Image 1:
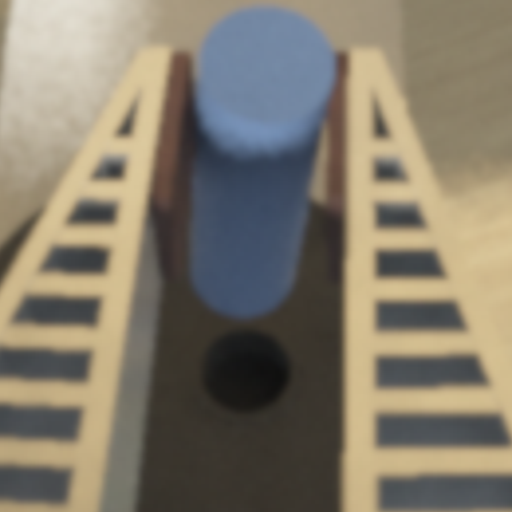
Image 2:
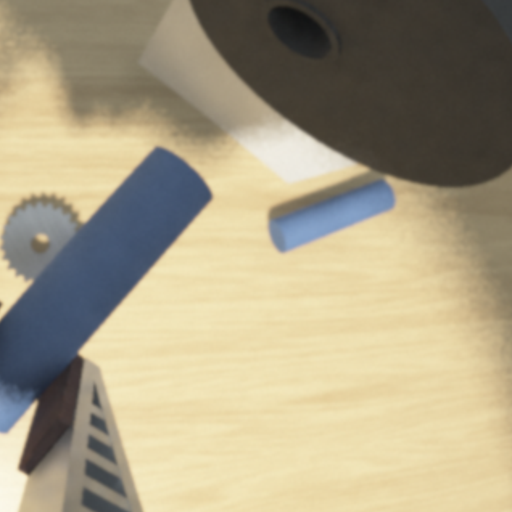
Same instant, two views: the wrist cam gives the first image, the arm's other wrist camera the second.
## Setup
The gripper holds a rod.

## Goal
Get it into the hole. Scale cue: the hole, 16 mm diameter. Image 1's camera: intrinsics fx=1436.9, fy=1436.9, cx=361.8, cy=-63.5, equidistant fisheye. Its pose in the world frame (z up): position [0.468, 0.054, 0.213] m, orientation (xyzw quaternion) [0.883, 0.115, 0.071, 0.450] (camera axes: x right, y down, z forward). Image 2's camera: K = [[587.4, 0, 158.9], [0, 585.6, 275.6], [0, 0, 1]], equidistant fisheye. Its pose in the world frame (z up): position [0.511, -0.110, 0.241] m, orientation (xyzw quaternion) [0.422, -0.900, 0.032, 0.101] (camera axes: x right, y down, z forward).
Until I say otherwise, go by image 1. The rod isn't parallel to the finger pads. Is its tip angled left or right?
left
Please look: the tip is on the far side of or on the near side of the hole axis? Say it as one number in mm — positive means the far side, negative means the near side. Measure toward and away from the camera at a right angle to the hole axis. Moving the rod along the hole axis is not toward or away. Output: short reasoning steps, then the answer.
Image 1: tip at [242, 268], hole at [245, 370]
Image 2: tip at [183, 173], hole at [299, 33]
Let g be the gap along the axis, d the offset away from image 1's camera, and s the offset to the right in image 1
s ≈ 1.6 mm
In image 1 it looks 15.3 mm out along the axis: 0.32 g + 0.95 d - 0.01 s = 15.3
In image 2 it looks 35.6 mm out along the axis: 0.84 g + 0.55 d + 0.01 s = 35.6
Solving: g = 40.8 mm, d = 2.4 mm
Final answer: 2.4
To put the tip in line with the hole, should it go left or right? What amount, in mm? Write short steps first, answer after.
Tip at [242, 268], hole at [245, 370]
Gap along the axis ≈ 41.0 mm
Pushed straight in, it lands at [253, 357]
Its miss has a component of 9.4 px right
Scale that way ≈ 5.72 px/mm
Offset = 9.4 / 5.72 = 1.6 mm
Final answer: left, 1.6 mm
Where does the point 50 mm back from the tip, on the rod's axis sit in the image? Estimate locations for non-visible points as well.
[261, 108]
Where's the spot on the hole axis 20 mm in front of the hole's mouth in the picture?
[240, 331]
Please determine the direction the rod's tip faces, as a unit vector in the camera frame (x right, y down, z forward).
[-0.12, 0.58, 0.80]
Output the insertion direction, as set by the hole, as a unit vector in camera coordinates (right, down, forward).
[-0.03, 0.59, 0.81]
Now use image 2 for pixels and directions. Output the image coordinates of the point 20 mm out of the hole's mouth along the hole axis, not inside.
[250, 97]
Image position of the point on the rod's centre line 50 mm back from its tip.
[12, 366]
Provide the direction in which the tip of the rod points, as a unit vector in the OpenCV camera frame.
[0.65, -0.75, 0.12]
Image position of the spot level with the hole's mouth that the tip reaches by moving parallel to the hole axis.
[289, 32]
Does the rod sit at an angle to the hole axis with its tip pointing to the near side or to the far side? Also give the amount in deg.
far side, 1 degree
